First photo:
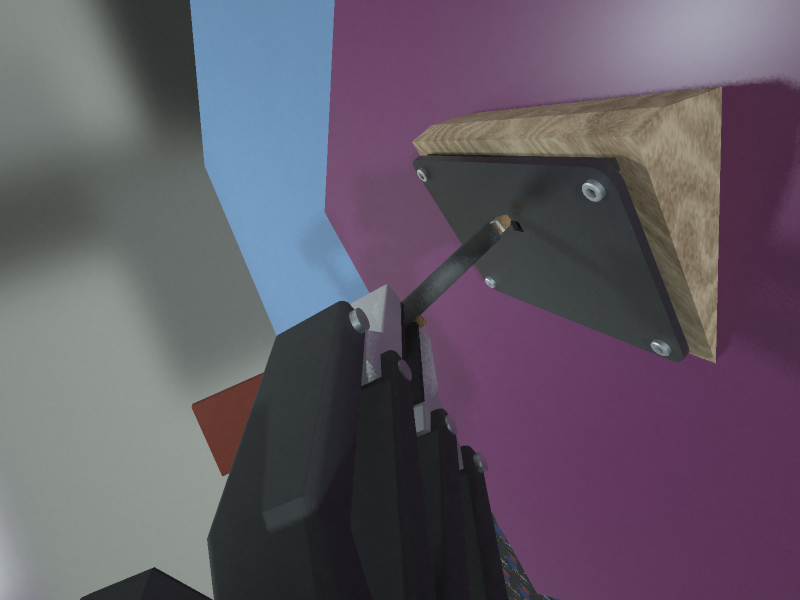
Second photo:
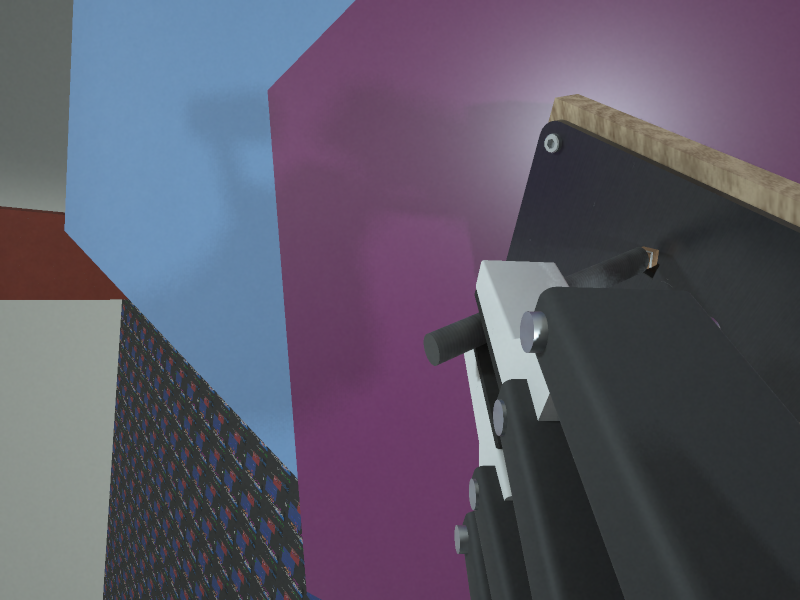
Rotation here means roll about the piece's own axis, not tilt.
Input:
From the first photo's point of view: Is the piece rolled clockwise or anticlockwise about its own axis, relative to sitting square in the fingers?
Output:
anticlockwise
